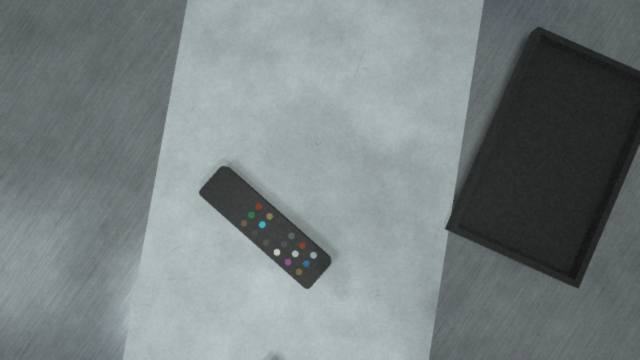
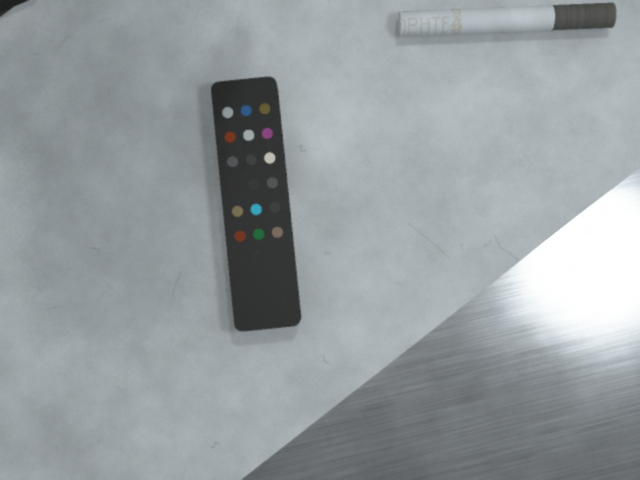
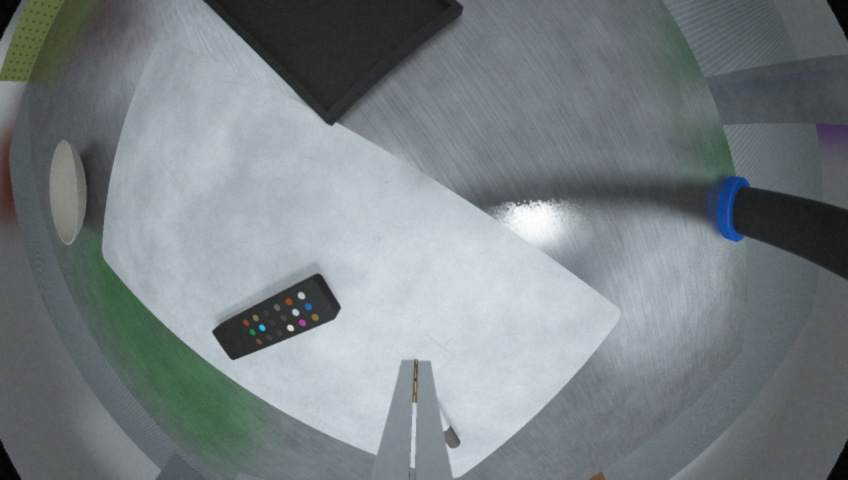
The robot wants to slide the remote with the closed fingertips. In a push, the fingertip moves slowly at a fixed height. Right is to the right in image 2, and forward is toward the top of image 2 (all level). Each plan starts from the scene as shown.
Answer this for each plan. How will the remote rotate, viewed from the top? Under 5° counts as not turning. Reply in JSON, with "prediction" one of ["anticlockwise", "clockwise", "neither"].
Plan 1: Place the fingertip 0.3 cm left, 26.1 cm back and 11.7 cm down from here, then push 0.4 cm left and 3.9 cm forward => {"prediction": "neither"}
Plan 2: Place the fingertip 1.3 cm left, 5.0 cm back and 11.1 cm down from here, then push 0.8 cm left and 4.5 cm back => {"prediction": "neither"}
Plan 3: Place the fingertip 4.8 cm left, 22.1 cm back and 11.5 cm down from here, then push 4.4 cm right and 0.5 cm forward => {"prediction": "anticlockwise"}
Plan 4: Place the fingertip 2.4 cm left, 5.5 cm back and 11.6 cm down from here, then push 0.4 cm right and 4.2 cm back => {"prediction": "neither"}
